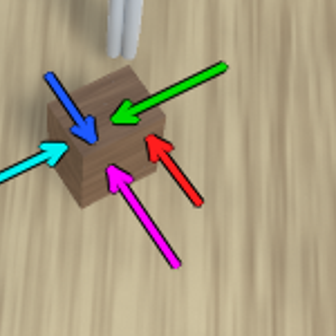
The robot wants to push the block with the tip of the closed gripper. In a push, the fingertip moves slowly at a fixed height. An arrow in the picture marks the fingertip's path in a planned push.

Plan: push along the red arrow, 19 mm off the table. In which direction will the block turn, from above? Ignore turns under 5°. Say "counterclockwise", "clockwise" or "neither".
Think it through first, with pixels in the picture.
The push goes from (198, 202) to (150, 139).
In the picture, it goes mostly up.
The center of mass is at (104, 138). Projected to the push's height, it's at (103, 143).
The push's line passes right of the center of mass.
Pushing up, right of the center of mass, turns it counterclockwise.
Answer: counterclockwise
